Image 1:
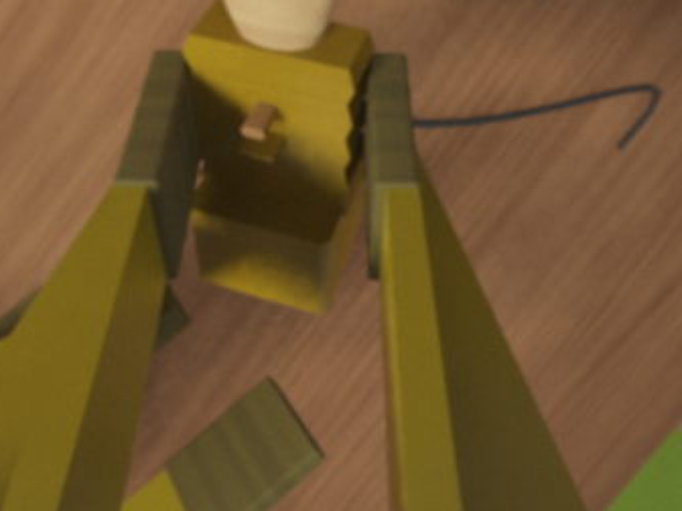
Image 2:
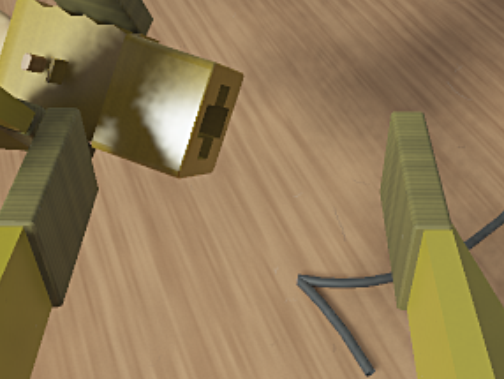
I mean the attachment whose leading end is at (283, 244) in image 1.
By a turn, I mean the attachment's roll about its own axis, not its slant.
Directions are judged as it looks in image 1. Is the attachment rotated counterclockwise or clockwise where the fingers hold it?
Clockwise
